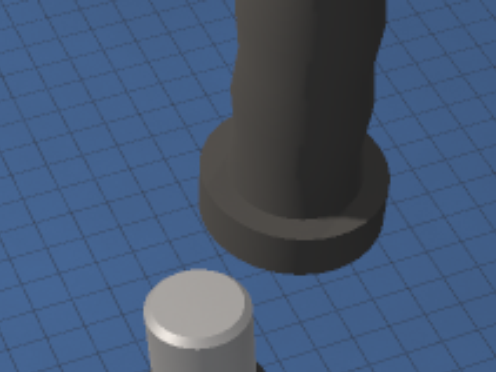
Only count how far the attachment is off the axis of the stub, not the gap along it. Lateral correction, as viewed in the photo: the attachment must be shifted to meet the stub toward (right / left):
Left
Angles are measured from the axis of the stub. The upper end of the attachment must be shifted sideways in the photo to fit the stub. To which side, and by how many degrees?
Left, 5°
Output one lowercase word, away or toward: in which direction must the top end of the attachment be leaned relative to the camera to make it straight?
away
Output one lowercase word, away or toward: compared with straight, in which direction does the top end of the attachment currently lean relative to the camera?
toward
